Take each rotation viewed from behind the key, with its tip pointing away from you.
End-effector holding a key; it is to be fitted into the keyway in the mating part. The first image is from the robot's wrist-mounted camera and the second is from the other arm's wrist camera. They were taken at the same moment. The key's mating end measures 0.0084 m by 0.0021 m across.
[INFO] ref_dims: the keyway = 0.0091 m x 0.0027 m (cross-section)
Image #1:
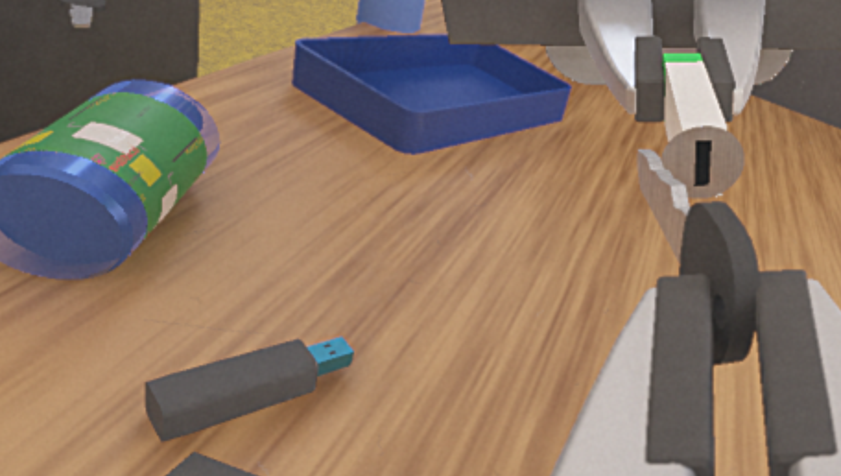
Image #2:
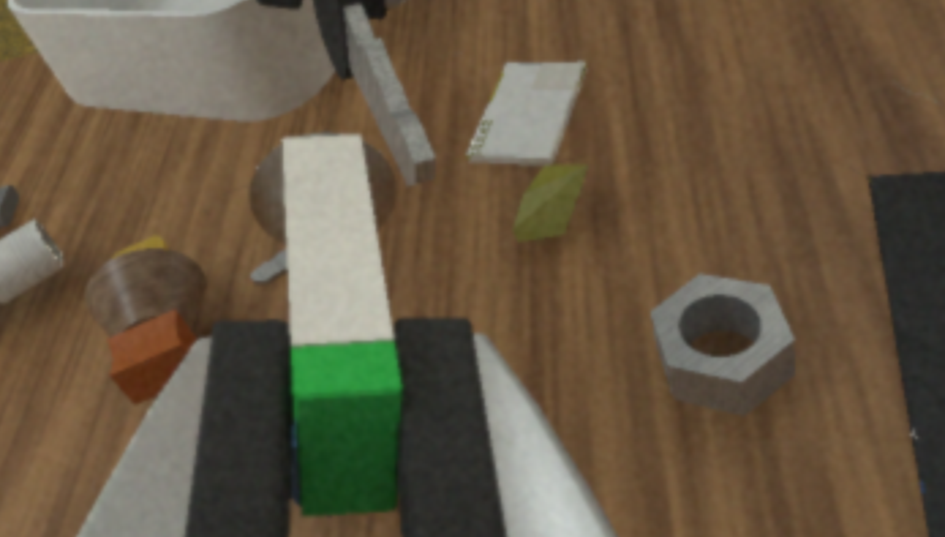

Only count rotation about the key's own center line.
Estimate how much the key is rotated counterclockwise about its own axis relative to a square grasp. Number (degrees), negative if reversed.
-11

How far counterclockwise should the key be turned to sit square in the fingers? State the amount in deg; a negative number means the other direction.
11
